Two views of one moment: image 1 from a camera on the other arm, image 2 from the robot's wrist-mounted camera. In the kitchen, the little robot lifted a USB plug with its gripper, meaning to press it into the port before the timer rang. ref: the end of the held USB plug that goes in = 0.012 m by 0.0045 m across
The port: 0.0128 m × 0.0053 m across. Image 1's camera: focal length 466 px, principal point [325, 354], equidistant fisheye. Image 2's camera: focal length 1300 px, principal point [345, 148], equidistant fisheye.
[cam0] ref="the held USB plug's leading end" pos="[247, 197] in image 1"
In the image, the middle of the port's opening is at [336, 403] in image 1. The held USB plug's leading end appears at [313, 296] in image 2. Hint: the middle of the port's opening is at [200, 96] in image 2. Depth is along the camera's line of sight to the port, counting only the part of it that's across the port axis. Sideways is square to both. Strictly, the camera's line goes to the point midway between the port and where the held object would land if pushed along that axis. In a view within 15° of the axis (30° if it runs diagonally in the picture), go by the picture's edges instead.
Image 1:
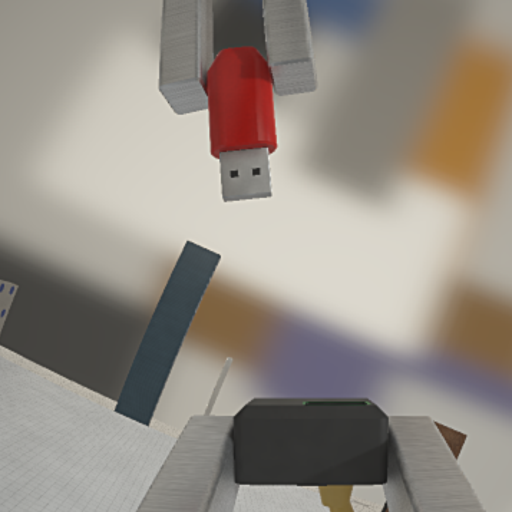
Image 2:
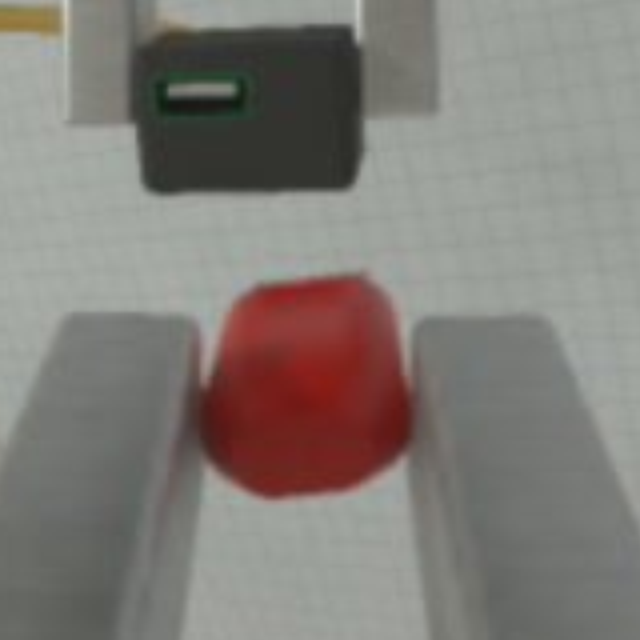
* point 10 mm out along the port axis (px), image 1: [336, 355]
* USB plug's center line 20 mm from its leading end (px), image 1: [242, 123]
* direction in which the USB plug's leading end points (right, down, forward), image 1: [0.10, 0.99, 0.10]
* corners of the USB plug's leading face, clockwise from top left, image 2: [252, 282], [368, 269], [373, 310], [258, 323]
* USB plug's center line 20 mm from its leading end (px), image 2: [309, 360]
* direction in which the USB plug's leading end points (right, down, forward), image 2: [-0.01, -0.17, 0.99]
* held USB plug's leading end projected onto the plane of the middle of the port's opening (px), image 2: [354, 165]
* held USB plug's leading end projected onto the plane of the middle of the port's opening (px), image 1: [243, 398]

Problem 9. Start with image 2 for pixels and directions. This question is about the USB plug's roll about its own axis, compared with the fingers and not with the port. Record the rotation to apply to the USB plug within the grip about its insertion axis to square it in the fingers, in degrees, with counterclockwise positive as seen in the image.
-7.7°

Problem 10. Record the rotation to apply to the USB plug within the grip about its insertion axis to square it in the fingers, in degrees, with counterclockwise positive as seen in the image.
-7.7°

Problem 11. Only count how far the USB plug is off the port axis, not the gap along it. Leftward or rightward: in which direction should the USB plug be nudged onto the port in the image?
Leftward

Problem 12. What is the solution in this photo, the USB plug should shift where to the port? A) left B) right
A

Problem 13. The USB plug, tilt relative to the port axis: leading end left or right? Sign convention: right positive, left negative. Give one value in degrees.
-2.2

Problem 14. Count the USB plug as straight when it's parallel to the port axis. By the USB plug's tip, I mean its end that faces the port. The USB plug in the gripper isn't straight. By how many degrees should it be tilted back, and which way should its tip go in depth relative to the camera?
8.0°, tip toward the camera

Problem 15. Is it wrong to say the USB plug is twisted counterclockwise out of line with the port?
No

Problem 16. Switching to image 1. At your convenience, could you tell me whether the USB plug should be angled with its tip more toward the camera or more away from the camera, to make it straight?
Toward

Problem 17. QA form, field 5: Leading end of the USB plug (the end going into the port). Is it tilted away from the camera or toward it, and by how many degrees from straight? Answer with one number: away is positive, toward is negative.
5.2°
